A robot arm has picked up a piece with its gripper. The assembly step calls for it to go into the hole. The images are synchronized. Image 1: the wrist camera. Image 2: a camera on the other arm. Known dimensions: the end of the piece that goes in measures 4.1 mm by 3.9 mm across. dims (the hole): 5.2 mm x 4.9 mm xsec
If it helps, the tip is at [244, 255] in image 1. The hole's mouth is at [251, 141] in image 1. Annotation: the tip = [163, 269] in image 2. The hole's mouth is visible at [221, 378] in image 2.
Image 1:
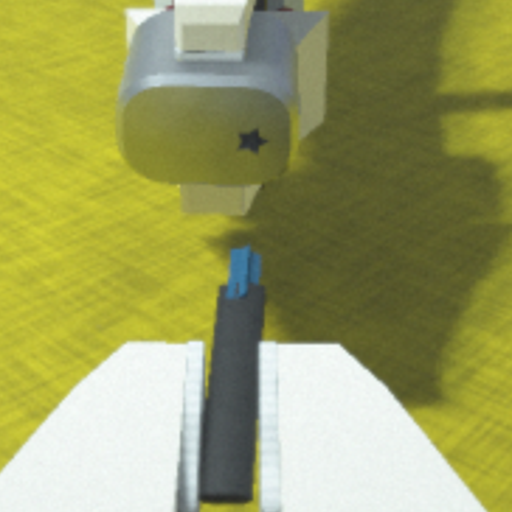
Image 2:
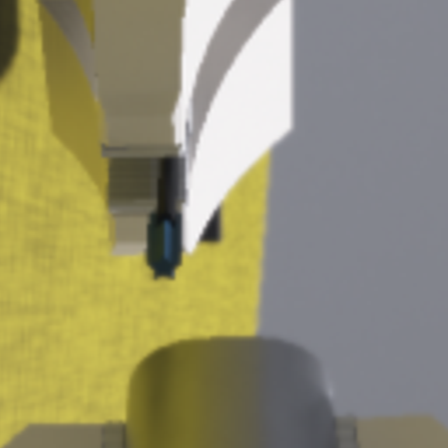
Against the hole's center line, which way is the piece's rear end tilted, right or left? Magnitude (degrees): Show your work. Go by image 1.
Tip at [244, 255]
30 mm back along its center line: [230, 422]
If it were straight, that would be at [237, 422]
The difference has a component of 7.2 px left
At about 8.75 px/mm, that's 7.2 / 8.75 = 0.8 mm
Its rear end leans asin(0.8 / 30) = 2° that way, so its tip points right
So: 2° left
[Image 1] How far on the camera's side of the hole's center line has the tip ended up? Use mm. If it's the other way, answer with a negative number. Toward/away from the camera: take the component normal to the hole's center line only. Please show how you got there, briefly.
Image 1: tip at [244, 255], hole at [251, 141]
Image 2: tip at [163, 269], hole at [221, 378]
Let g be the gap along the axis, d the offset away from image 1's camera, and s the offset to the right in image 1
s ≈ -0.3 mm
In image 1 it looks 15.9 mm out along the axis: 0.59 g + 0.81 d = 15.9
In image 2 it looks 12.3 mm out along the axis: 0.7 g - 0.04 d + 0.71 s = 12.3
Solving: g = 18.2 mm, d = 6.3 mm
So: -6.3
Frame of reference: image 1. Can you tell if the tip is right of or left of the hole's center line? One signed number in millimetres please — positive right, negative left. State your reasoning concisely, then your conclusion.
Tip at [244, 255], hole at [251, 141]
Gap along the axis ≈ 18.1 mm
Pushed straight in, it lands at [248, 175]
Its miss has a component of 2.1 px left
Scale that way ≈ 6.78 px/mm
Offset = 2.1 / 6.78 = 0.3 mm
So: -0.3
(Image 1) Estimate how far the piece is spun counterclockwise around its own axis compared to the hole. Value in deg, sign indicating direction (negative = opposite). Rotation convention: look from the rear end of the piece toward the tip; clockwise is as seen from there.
3
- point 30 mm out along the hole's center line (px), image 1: [246, 280]
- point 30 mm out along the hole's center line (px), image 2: [221, 200]
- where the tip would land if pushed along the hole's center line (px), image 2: [157, 382]
